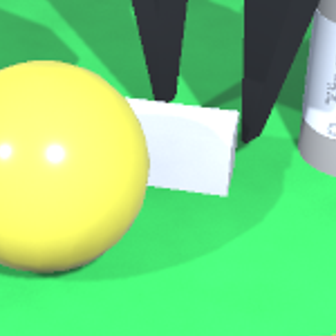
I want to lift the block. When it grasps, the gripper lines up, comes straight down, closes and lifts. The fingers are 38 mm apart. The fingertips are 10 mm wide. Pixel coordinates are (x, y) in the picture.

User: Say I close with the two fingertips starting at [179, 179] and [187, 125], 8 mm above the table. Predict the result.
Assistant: It's held firmly, and lifts cleanly.
